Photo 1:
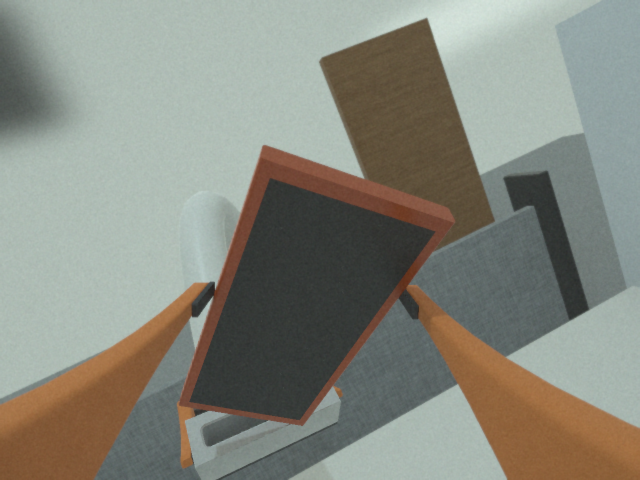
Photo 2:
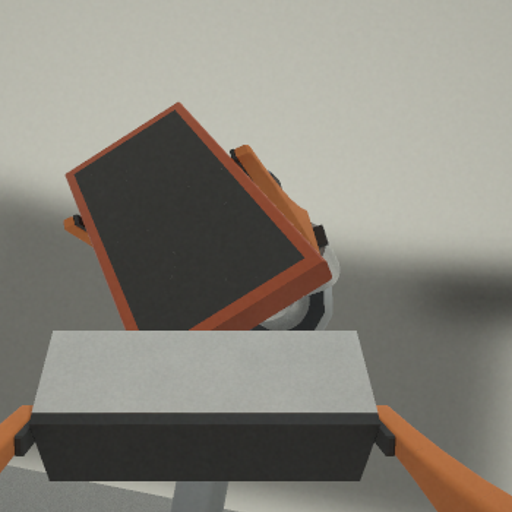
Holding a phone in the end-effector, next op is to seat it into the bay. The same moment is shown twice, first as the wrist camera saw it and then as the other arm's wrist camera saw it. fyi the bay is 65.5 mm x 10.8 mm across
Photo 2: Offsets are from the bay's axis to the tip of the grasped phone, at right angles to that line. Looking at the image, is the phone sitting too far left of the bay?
No
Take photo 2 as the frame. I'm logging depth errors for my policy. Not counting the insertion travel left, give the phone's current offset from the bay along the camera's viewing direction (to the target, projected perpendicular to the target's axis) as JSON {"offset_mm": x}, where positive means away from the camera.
{"offset_mm": 1.6}
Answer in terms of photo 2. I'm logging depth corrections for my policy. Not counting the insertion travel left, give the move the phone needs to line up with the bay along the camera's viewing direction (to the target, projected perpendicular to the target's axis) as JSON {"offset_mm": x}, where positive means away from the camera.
{"offset_mm": -1.6}
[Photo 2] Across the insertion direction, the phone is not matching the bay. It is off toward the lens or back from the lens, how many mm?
Back from the lens, 1.6 mm.
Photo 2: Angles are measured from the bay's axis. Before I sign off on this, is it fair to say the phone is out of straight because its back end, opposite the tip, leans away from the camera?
Yes
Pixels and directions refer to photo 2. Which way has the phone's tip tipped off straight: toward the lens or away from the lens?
Toward the lens, by 4°.
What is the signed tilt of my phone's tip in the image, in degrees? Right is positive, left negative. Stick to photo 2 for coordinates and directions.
20°
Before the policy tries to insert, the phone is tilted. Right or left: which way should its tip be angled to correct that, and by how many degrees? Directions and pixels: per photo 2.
Left, 20 degrees
